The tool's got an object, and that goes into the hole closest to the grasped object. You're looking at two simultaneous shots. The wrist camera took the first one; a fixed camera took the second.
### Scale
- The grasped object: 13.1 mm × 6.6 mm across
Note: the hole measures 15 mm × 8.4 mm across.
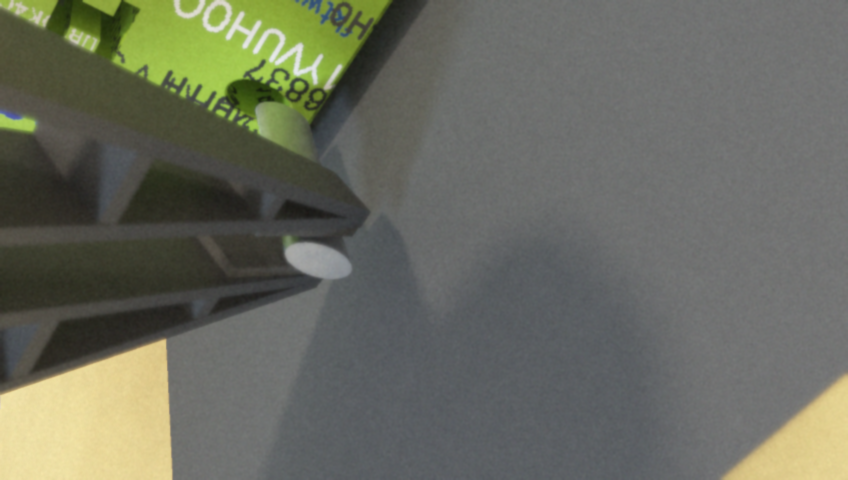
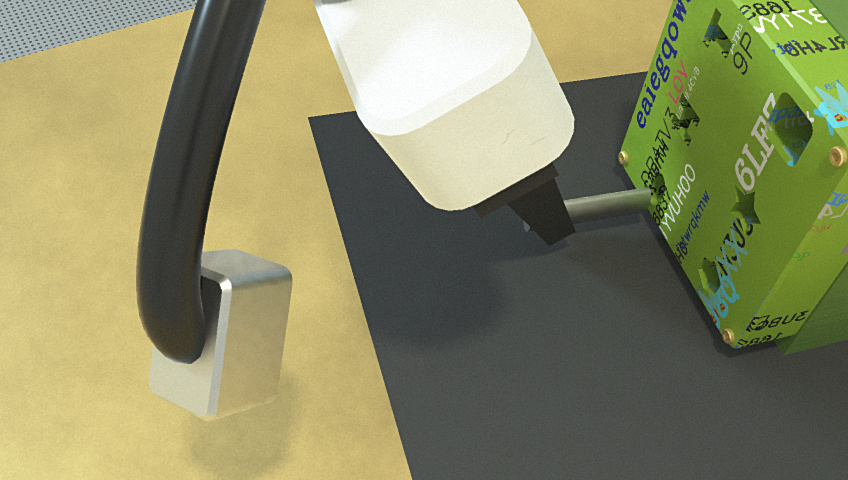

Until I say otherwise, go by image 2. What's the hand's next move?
Move the object 0.33 cm up in the image and 0.42 cm closer to the camera. Then push it straight in.
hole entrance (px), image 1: (259, 101)
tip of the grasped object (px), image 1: (283, 119)
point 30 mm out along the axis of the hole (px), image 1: (279, 175)
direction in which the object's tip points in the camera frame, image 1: [-0.26, -0.61, 0.75]
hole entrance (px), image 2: (656, 189)
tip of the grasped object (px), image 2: (645, 200)
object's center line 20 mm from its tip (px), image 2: (598, 207)
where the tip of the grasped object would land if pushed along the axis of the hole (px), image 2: (653, 198)
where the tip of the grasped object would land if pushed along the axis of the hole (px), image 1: (280, 111)
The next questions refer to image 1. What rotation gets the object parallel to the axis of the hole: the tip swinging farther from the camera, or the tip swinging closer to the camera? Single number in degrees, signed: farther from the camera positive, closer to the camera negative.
1
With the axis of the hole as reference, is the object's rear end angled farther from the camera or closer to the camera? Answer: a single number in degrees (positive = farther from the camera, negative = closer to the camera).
1
